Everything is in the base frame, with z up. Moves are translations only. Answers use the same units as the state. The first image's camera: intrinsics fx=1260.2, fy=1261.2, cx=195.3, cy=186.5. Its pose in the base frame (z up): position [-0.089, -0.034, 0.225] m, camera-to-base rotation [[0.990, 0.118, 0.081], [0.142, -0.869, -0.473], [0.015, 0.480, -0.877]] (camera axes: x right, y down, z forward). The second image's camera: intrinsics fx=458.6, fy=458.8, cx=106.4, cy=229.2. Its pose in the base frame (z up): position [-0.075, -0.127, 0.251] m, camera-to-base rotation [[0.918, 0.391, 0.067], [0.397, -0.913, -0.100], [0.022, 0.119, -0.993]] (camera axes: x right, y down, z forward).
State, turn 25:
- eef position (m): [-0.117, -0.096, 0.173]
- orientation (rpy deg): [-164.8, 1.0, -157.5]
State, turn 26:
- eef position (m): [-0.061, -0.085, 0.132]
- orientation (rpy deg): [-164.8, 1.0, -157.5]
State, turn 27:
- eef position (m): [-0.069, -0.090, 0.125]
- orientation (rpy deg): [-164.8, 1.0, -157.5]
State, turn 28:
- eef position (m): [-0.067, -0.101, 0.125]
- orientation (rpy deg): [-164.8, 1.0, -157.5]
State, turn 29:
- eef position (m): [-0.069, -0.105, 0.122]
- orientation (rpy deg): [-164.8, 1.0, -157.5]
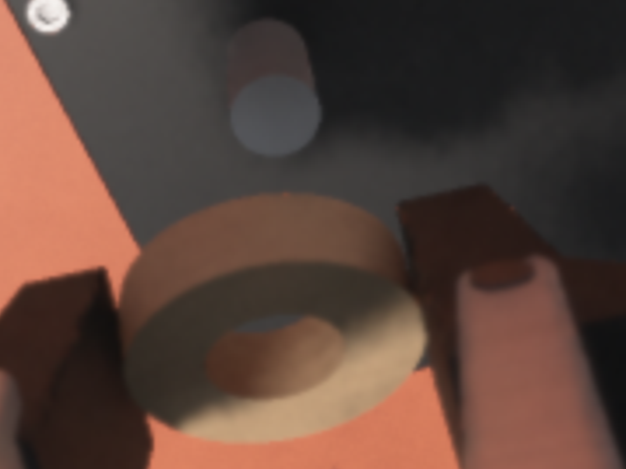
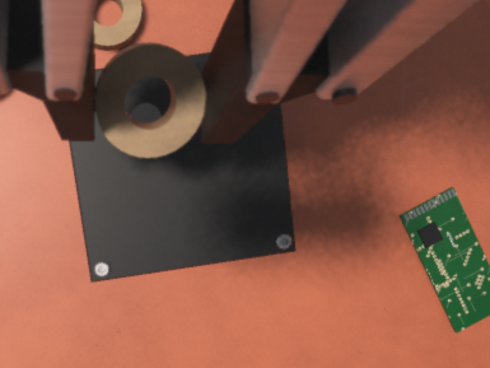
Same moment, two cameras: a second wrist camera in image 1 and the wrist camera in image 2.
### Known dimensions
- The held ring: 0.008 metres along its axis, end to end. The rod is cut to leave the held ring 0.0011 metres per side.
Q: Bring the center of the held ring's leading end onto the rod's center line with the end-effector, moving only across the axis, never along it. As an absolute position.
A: [-0.065, -0.104, 0.122]
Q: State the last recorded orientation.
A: [-164.8, 1.0, -157.5]
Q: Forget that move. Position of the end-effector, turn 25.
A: [-0.117, -0.096, 0.173]
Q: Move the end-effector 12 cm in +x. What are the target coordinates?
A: [0.051, -0.105, 0.122]
